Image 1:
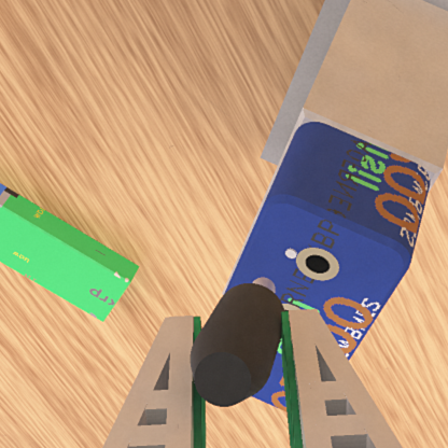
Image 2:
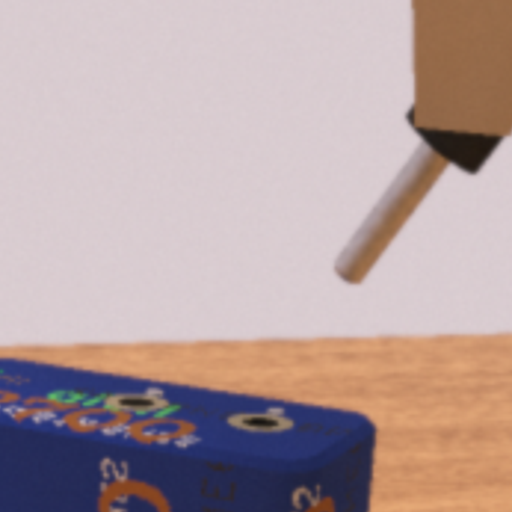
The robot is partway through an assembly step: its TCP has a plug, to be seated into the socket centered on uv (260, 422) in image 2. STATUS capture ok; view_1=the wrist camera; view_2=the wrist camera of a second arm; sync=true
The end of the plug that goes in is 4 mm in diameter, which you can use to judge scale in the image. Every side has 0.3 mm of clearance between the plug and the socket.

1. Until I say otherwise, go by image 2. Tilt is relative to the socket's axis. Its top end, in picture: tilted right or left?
right
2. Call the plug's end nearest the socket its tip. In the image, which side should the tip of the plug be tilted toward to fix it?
Right
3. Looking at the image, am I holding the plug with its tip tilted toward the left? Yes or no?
Yes
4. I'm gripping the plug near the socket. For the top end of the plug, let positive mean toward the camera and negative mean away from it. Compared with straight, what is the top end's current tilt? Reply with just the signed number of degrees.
11
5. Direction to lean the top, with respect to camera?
Away from the camera.
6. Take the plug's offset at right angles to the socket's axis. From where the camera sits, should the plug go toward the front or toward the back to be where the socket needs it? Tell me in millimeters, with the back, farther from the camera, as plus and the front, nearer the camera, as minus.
-5.0 mm
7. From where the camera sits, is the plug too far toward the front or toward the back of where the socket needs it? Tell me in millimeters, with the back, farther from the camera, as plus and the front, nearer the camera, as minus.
+5.0 mm
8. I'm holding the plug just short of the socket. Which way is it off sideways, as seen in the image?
Right.
